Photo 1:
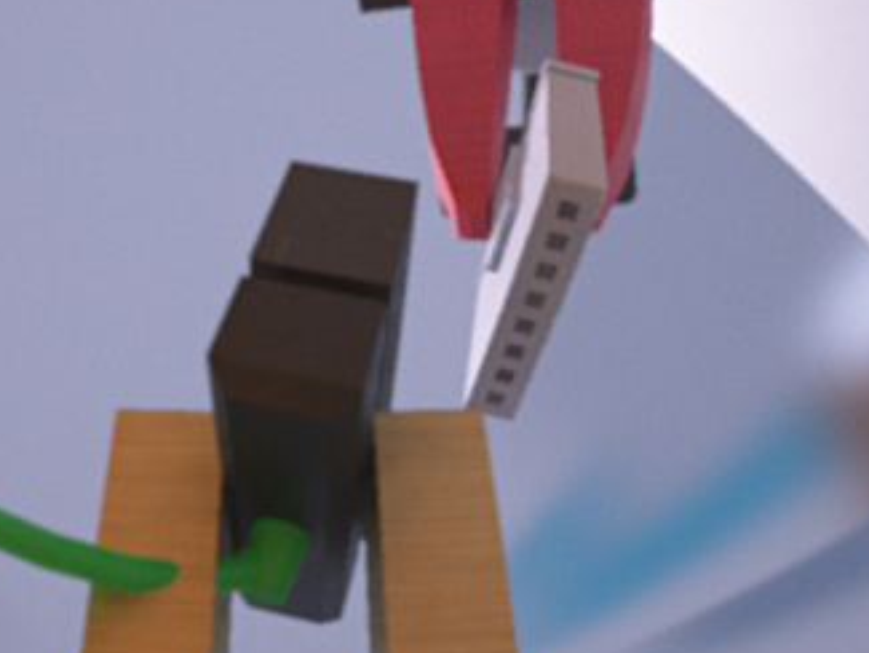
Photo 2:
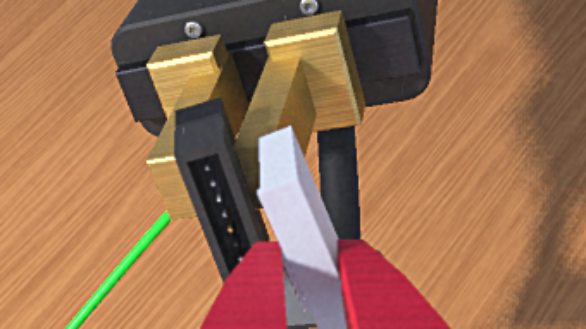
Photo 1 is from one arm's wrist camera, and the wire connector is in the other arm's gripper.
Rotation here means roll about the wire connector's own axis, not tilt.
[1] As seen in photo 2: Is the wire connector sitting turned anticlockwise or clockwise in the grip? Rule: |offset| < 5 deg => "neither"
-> Anticlockwise
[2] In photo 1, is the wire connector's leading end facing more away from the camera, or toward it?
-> Toward
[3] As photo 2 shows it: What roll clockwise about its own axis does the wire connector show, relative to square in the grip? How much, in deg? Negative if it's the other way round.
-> -21
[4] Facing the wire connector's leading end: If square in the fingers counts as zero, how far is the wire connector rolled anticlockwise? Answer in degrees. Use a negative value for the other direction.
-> -21
